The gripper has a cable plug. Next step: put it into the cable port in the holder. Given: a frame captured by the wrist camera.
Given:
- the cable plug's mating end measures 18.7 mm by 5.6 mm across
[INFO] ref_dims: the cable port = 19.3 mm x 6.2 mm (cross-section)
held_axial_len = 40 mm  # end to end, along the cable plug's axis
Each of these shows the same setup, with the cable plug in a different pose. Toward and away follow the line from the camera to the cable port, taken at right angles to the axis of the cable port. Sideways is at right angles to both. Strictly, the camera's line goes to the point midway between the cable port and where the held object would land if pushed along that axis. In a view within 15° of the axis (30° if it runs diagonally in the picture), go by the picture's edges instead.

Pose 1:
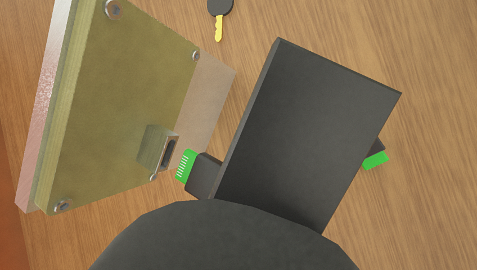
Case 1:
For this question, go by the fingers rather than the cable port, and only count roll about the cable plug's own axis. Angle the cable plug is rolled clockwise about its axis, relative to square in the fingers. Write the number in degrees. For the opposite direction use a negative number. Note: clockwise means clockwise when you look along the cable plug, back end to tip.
0

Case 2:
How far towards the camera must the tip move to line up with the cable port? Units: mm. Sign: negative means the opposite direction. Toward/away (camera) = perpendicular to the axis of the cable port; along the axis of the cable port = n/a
0

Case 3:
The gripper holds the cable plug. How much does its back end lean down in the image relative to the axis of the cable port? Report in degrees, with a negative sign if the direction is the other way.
0

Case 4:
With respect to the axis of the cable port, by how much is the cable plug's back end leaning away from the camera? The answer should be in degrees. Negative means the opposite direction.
0

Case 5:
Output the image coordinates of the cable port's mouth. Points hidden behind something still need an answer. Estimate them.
[167, 154]

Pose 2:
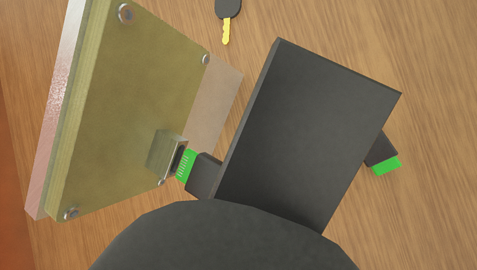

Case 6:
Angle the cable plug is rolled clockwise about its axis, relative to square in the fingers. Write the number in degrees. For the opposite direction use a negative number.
0

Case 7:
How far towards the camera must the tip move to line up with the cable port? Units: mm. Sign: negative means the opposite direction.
0

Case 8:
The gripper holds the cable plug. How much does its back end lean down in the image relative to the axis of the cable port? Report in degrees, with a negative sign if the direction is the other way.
0

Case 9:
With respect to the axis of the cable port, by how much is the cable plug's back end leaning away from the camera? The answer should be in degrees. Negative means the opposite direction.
0

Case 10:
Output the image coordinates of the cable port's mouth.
[177, 159]

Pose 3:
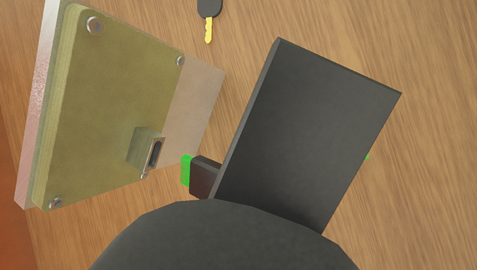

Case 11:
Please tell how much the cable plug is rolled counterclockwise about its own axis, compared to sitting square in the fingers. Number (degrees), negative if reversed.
14

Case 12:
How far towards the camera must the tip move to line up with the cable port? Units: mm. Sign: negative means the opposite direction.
-1

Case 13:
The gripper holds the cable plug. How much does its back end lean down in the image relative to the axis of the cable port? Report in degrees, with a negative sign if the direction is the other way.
-4

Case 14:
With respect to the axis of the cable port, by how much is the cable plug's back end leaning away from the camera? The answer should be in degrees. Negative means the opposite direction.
-12

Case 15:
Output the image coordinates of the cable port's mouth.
[154, 154]

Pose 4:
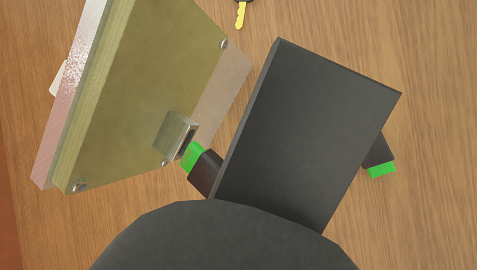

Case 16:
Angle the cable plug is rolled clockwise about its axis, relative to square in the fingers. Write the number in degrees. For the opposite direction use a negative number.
-17

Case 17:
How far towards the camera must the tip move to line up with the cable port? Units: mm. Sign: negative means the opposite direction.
-2

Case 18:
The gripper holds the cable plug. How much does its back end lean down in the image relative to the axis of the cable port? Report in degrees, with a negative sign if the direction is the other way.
7

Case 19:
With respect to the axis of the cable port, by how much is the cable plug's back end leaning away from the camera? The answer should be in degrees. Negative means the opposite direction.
5

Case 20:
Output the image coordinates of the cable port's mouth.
[186, 143]

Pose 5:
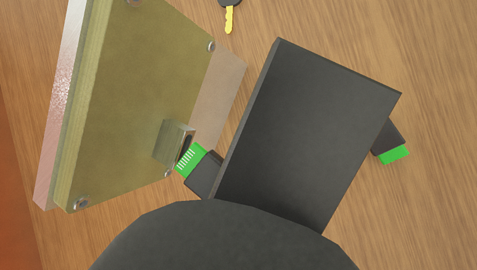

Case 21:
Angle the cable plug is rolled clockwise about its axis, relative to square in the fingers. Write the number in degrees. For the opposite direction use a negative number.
-1

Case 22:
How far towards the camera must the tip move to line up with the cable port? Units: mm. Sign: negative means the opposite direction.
-6

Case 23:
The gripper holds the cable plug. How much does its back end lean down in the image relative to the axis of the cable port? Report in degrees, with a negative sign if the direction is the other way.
10

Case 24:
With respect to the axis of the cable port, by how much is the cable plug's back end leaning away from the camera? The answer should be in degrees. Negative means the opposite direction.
18

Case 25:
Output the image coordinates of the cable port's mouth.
[184, 149]

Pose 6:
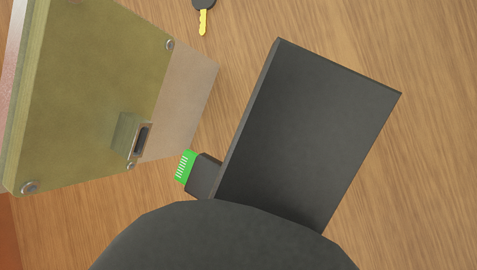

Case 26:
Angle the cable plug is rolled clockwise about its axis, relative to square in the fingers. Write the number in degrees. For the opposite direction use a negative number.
0

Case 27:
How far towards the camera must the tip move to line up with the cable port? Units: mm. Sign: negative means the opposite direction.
2

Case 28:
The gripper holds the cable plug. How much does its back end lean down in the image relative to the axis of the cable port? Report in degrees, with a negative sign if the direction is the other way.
-1

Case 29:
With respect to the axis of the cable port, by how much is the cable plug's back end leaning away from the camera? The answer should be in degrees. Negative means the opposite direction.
2

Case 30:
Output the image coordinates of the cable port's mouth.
[140, 141]
